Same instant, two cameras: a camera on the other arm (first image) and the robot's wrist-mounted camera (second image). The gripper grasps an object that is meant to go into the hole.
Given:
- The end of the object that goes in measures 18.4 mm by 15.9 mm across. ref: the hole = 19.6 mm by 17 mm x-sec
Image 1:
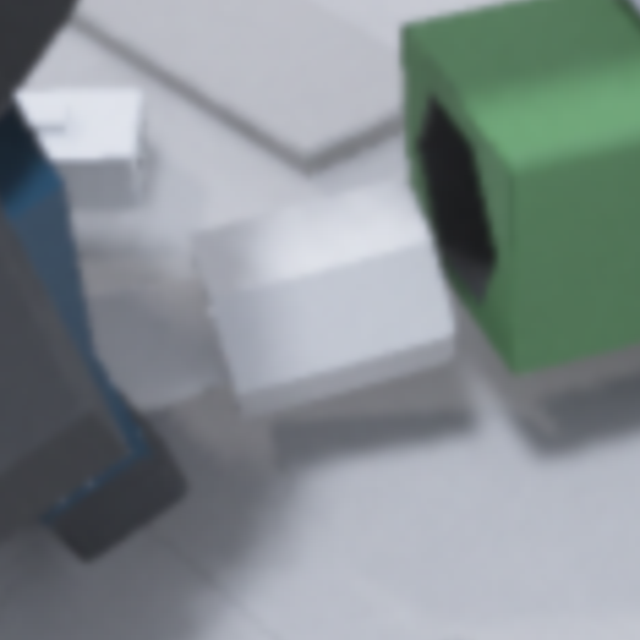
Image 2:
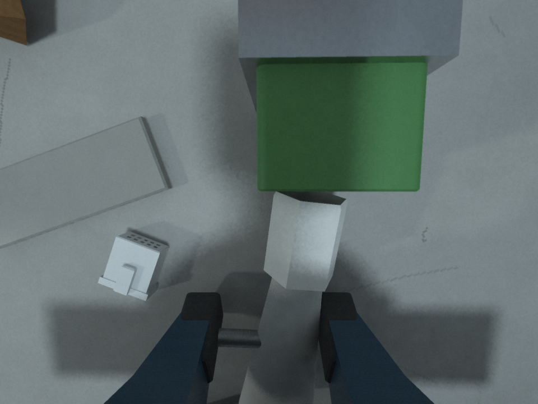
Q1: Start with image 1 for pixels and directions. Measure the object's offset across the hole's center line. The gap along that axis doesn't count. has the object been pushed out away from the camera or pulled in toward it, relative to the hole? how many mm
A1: pushed out away from the camera, 6.2 mm
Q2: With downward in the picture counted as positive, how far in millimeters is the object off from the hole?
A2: +5.8 mm
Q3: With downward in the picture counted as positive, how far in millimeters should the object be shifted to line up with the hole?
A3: -5.8 mm
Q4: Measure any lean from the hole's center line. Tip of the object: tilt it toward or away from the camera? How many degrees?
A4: Away, 10°
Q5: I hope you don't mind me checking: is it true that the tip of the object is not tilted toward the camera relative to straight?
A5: No
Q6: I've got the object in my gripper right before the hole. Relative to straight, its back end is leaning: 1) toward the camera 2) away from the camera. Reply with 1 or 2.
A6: 2
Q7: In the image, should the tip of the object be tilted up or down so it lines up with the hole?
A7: down
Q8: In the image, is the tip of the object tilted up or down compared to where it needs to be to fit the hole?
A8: up
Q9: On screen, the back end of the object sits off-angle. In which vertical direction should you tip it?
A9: Up
